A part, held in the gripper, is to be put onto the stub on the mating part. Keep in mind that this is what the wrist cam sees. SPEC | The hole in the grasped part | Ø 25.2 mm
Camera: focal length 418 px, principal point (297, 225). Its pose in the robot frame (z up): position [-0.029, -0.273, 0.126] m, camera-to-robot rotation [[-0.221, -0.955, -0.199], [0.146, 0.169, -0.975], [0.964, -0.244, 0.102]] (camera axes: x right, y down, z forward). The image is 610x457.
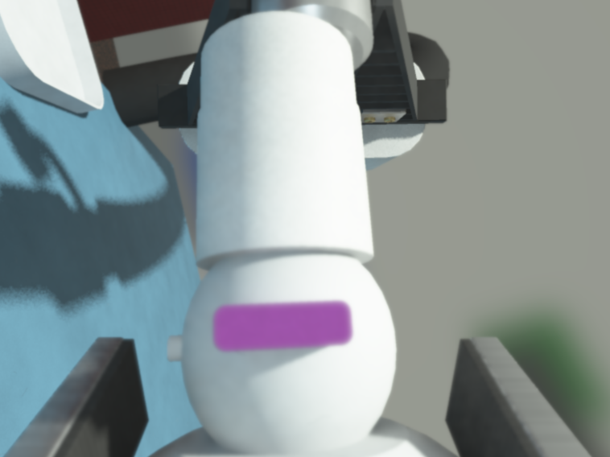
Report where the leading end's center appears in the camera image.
(277, 64)
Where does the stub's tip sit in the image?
(312, 58)
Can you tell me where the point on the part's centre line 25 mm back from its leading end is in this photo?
(281, 182)
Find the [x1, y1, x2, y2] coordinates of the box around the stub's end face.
[261, 23, 363, 85]
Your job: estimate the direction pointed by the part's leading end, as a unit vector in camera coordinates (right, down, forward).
[-0.05, -0.97, 0.24]
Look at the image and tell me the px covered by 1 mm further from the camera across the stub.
3.0
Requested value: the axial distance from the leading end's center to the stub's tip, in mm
1.4
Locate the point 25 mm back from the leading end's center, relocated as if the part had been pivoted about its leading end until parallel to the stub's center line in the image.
(278, 183)
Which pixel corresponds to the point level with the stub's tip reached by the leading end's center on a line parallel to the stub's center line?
(277, 58)
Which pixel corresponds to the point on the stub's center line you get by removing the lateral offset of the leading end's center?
(312, 64)
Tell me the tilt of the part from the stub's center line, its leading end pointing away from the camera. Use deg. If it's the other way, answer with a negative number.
+1
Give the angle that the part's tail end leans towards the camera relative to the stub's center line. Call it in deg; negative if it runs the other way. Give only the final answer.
+1
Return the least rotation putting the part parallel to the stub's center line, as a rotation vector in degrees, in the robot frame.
[-1, -1, 1]
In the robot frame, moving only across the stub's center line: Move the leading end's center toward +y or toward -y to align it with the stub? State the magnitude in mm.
1.0 mm +y
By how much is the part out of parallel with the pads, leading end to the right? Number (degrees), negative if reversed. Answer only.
-3
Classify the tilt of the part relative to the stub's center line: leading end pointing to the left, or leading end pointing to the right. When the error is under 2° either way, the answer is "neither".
neither
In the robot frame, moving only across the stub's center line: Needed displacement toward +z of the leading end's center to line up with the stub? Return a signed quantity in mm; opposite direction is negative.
+6.9
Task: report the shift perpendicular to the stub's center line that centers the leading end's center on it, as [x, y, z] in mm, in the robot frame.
[-1.4, 1.0, 6.9]
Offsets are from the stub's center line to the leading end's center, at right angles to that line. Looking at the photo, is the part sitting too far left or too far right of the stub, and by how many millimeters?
Too far left, 7.1 mm
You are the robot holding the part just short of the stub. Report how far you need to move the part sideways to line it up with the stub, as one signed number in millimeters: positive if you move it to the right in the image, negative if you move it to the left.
+7.1 mm
